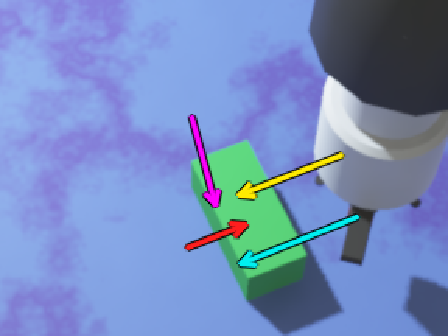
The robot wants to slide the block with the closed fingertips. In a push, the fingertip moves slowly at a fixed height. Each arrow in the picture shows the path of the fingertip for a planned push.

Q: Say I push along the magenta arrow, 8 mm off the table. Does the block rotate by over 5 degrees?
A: Yes
